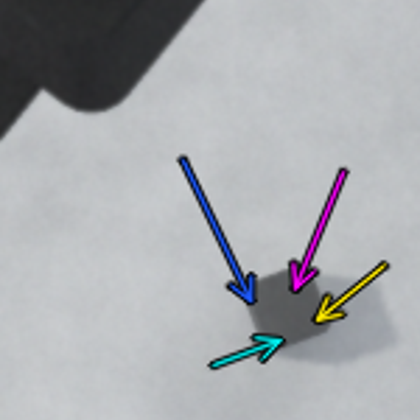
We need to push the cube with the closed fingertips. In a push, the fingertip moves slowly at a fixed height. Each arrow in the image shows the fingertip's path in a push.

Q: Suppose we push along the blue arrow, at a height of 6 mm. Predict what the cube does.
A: It slides, and turns counterclockwise by about 25° (seen from above).
